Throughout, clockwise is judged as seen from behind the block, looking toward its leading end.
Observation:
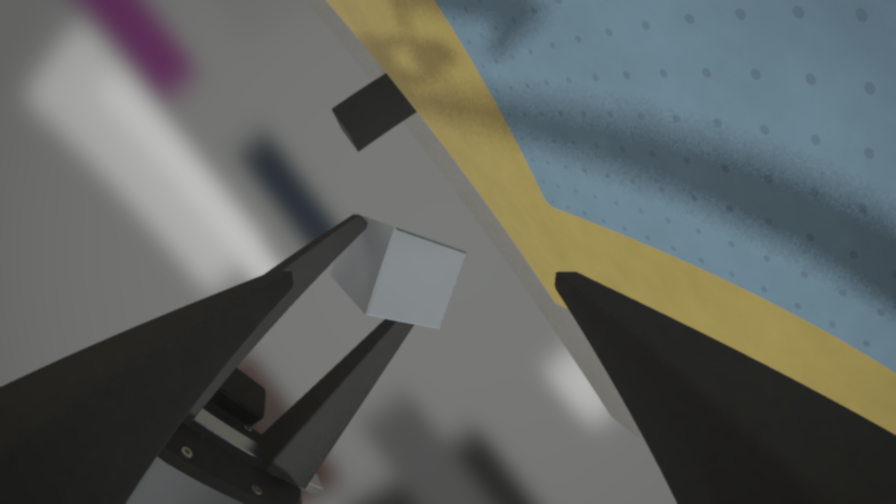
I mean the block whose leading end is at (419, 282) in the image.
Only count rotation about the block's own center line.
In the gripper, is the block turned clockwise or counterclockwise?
clockwise
